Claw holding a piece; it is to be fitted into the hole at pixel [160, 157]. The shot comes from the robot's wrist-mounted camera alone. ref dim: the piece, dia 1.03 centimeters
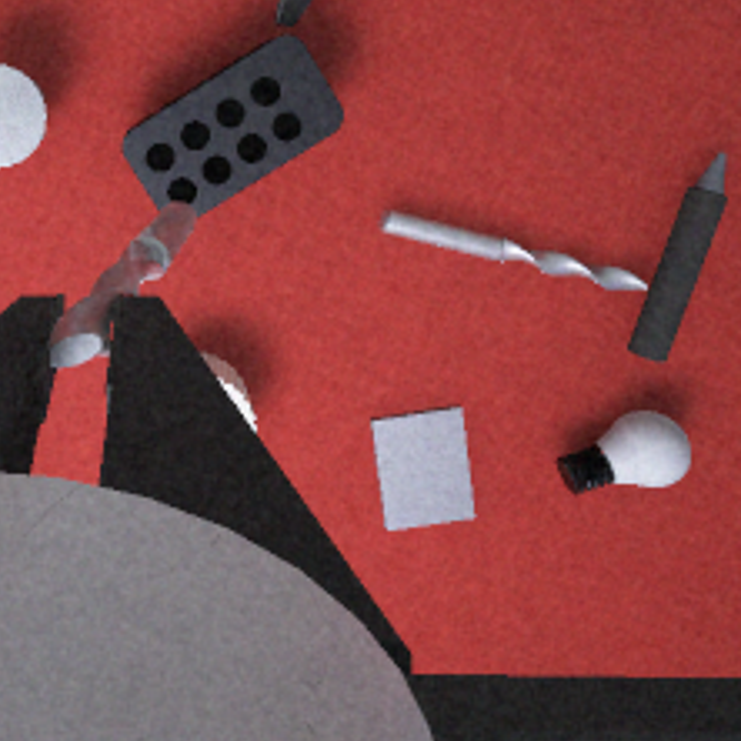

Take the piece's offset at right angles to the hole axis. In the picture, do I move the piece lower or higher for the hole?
Move it higher in the picture.

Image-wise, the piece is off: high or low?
Low

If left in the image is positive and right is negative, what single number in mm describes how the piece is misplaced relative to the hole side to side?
-5 mm

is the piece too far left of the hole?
no

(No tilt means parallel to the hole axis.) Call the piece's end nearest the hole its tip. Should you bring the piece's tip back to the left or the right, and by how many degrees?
The left, 10.0°
